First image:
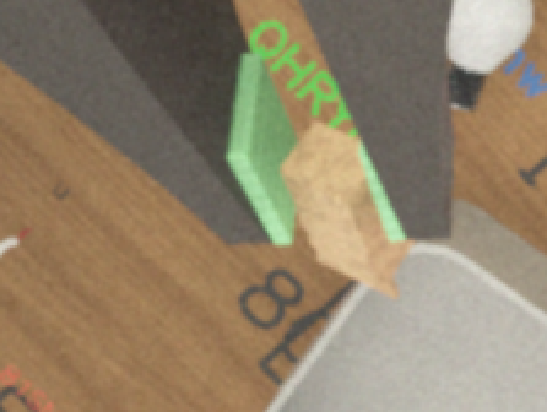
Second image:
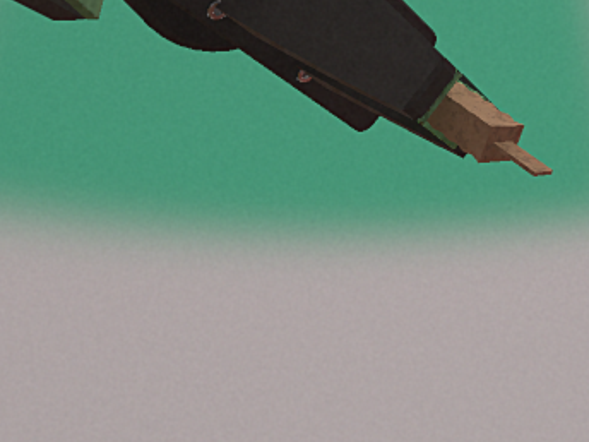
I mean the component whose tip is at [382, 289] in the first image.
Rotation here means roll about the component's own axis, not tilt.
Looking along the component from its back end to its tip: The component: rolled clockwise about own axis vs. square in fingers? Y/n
Yes
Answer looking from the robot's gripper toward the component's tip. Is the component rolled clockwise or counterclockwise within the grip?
Clockwise
